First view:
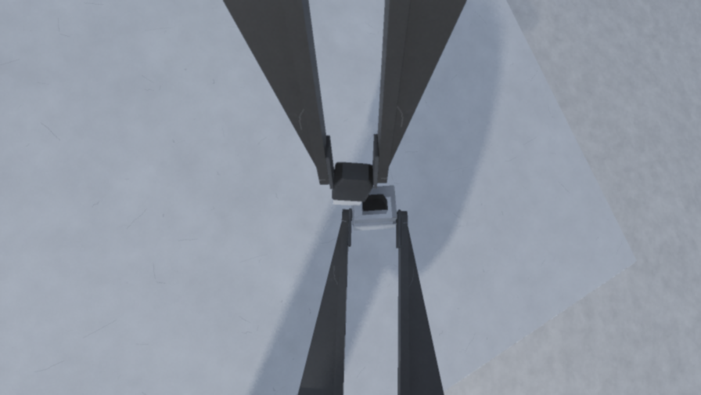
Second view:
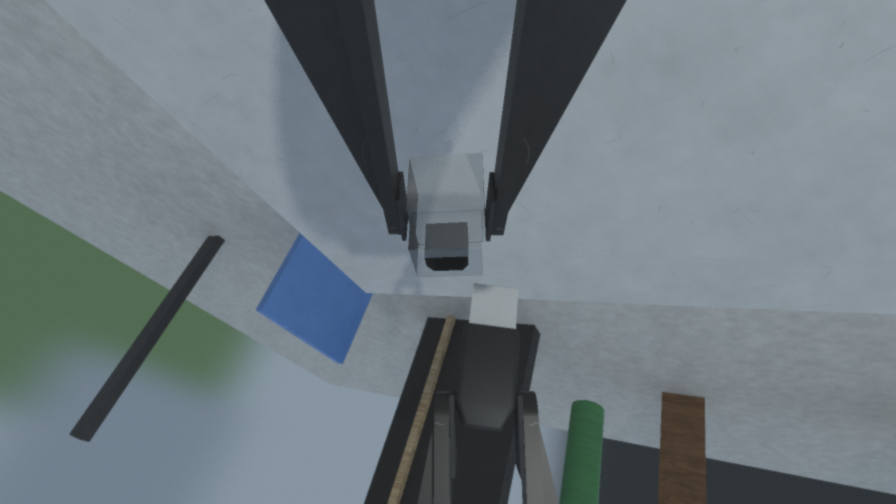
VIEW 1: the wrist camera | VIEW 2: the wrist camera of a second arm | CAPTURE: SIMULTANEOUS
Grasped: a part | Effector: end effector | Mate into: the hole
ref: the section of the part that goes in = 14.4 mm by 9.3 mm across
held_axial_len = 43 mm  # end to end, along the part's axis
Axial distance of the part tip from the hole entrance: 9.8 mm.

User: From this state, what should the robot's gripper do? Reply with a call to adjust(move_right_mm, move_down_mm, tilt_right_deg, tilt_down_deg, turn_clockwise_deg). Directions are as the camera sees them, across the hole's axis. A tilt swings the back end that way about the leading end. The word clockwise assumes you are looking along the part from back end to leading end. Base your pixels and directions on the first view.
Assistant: adjust(15.8, 1.2, -7, 3, -5)
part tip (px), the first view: (346, 196)
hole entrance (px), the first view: (374, 202)
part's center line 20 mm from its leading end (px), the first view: (350, 186)
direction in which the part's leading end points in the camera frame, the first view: [-0.10, 0.25, 0.96]
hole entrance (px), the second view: (447, 264)
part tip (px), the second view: (494, 291)
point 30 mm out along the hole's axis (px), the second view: (446, 349)
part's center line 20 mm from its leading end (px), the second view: (489, 350)
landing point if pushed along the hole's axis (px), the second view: (493, 265)
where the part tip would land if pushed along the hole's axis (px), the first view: (347, 200)
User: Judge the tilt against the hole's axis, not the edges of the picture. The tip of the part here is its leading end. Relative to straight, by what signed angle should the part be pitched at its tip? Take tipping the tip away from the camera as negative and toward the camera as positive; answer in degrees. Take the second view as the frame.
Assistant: -3°
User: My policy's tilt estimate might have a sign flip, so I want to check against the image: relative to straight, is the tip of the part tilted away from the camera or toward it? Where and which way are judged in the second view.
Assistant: The tip is tilted toward the camera.
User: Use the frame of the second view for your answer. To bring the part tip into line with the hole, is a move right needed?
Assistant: no
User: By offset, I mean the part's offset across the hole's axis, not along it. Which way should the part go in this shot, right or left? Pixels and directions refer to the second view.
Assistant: It should go left.
